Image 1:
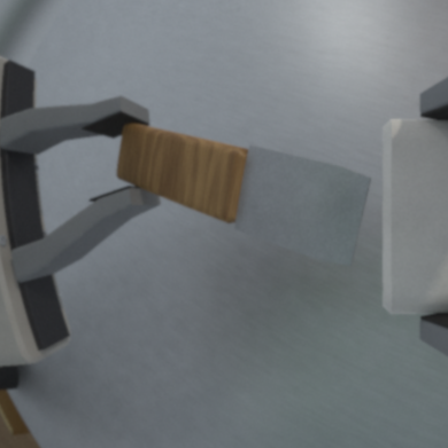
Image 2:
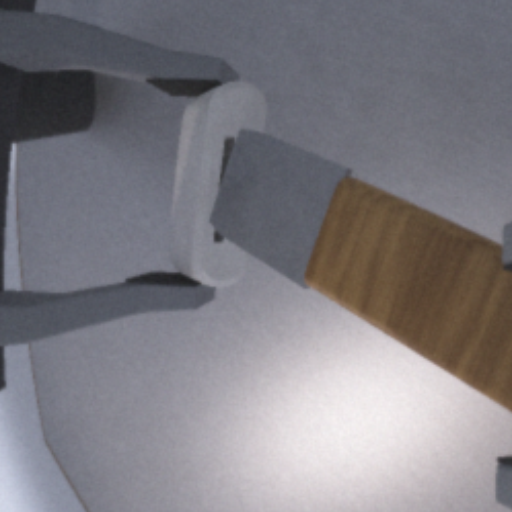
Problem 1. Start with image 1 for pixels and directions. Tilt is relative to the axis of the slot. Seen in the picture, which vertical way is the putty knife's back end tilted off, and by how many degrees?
Up, 15°

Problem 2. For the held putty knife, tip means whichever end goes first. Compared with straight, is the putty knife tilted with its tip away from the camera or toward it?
It's tilted with its tip toward the camera.

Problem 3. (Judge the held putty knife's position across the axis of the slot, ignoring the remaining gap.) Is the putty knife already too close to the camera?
Yes

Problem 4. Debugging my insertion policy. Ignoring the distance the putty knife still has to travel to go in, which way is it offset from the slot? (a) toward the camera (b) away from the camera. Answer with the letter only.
a

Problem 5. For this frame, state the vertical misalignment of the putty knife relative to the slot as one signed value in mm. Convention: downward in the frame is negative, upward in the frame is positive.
-3.1 mm
